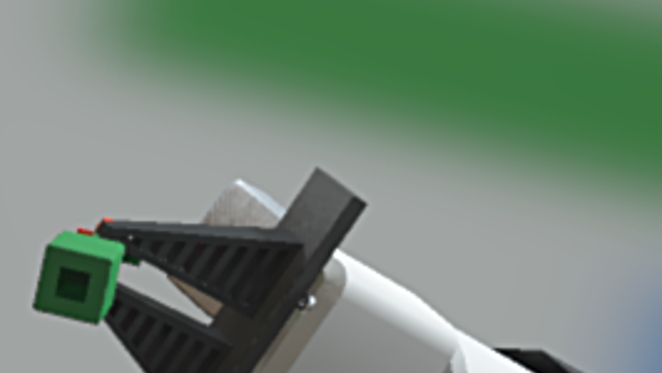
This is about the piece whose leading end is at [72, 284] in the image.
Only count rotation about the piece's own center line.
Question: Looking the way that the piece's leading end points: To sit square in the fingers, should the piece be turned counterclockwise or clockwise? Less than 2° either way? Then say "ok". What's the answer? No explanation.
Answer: counterclockwise

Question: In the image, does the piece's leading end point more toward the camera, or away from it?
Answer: toward

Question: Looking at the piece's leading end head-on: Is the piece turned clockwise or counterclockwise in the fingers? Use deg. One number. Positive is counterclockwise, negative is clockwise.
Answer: 21

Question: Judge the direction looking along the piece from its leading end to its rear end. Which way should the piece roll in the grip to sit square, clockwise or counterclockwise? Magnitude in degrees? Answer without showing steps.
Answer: clockwise, 21°

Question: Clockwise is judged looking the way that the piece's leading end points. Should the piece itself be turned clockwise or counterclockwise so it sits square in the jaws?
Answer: counterclockwise
